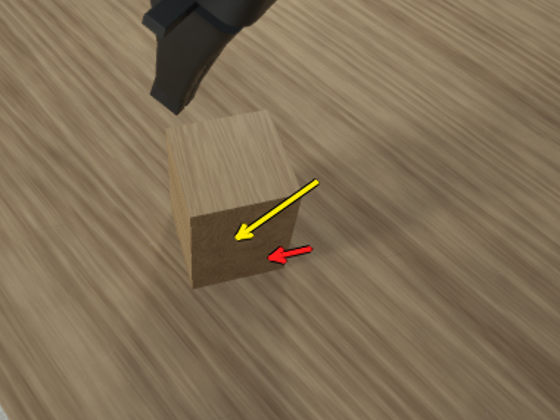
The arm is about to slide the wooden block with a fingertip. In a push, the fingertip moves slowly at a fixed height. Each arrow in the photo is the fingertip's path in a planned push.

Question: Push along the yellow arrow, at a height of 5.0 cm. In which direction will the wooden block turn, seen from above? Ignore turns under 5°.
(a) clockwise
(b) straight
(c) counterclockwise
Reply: a
